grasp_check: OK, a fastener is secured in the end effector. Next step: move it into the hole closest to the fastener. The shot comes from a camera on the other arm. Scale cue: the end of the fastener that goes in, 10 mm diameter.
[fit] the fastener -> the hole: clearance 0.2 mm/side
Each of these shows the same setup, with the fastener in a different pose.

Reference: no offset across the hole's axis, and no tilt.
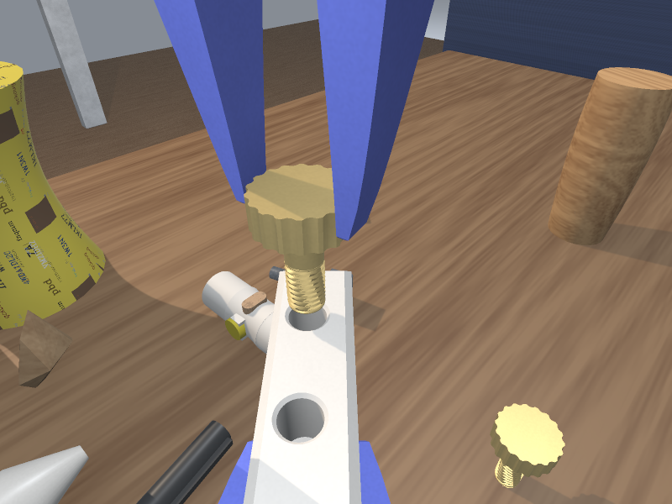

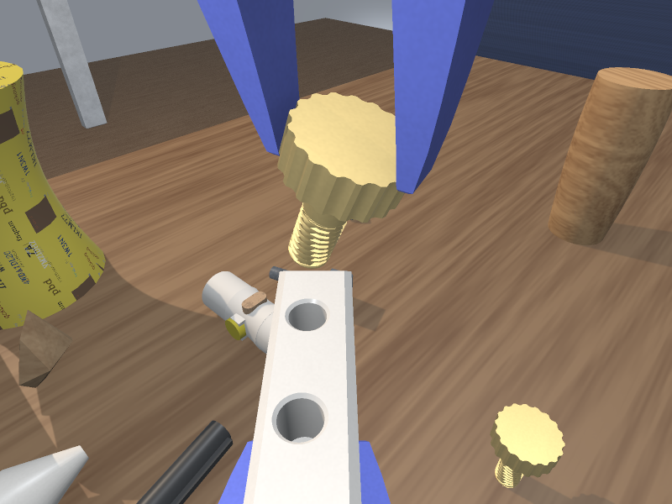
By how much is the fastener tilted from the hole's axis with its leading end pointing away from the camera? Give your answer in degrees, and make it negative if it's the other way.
15

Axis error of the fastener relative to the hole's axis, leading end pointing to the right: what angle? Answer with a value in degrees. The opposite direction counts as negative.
-16
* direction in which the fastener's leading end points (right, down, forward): [-0.29, 0.59, 0.75]

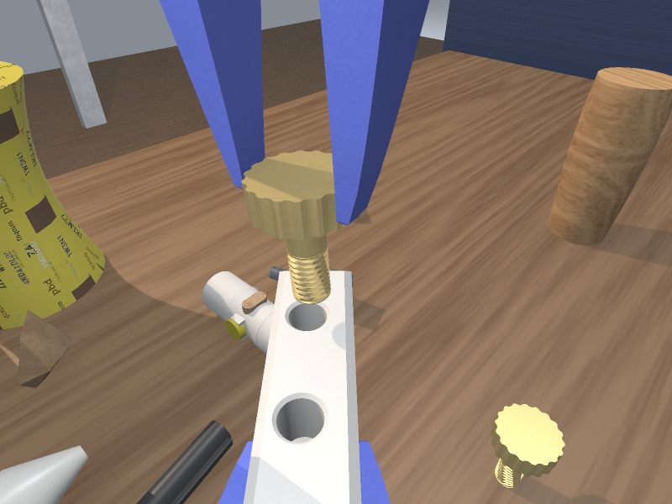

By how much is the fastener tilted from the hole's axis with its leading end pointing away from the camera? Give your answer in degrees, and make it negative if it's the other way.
-2

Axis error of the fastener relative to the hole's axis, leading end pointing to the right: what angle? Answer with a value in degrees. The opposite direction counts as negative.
3
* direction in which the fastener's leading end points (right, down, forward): [0.05, 0.80, 0.60]

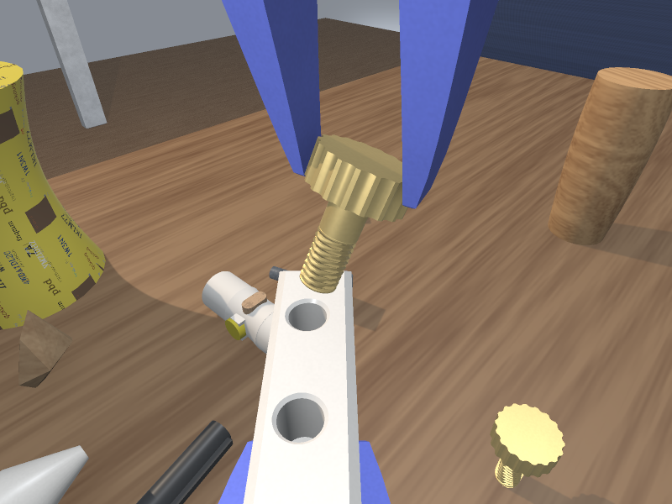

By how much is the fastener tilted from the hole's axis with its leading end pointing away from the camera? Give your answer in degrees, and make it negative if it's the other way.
-8

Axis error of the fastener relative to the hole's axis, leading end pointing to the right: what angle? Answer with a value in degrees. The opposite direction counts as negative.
-21
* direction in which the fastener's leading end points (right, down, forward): [-0.36, 0.83, 0.44]

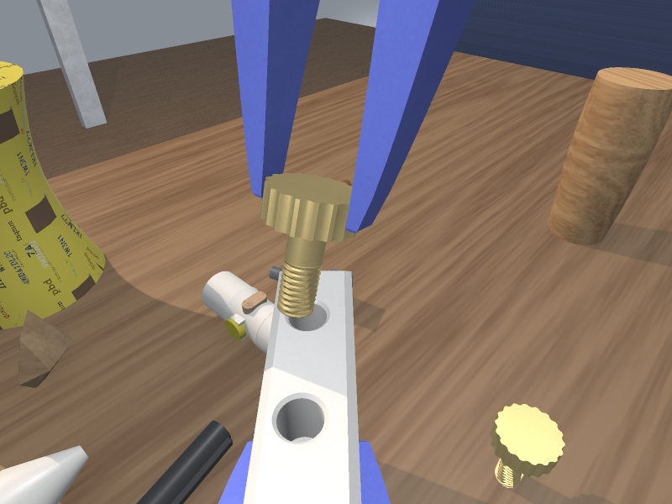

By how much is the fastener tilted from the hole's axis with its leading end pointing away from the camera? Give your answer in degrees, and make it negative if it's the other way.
-13

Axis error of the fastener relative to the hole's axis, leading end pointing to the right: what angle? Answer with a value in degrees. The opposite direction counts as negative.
-12
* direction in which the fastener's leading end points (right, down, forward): [-0.18, 0.90, 0.39]

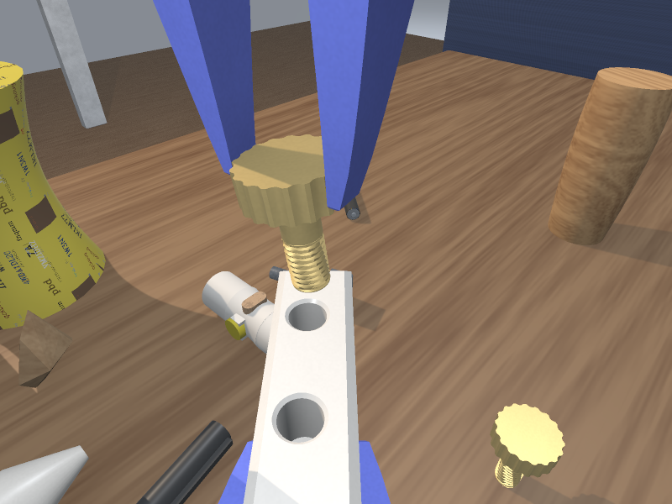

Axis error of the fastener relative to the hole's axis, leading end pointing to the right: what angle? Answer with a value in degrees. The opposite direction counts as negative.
6
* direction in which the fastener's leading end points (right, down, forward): [0.11, 0.78, 0.61]

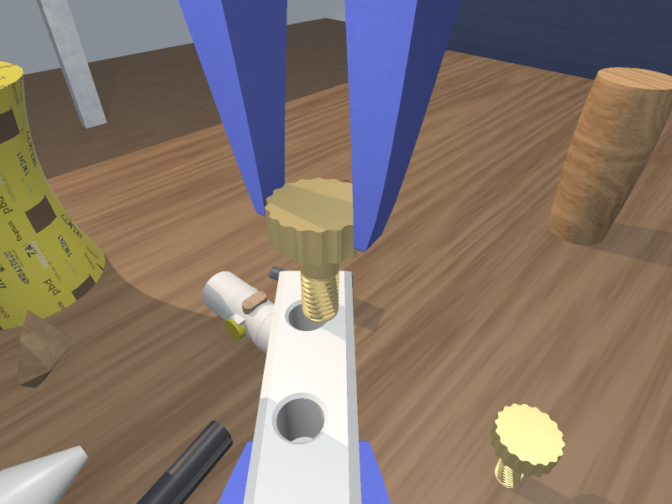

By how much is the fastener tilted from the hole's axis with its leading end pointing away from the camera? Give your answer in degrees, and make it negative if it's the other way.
-1

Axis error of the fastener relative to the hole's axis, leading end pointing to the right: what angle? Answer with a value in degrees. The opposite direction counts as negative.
-1
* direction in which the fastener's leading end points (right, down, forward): [-0.01, 0.80, 0.60]

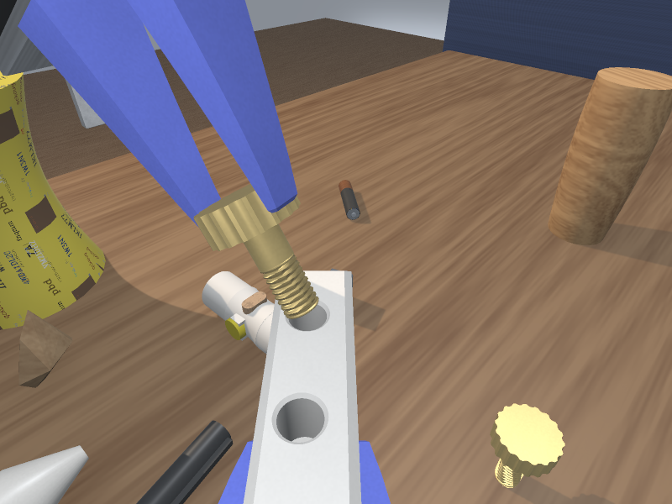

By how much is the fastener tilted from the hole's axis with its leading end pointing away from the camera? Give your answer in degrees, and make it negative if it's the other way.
-21

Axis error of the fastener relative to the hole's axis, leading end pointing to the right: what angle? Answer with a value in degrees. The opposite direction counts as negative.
24
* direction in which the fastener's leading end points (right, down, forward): [0.43, 0.85, 0.30]
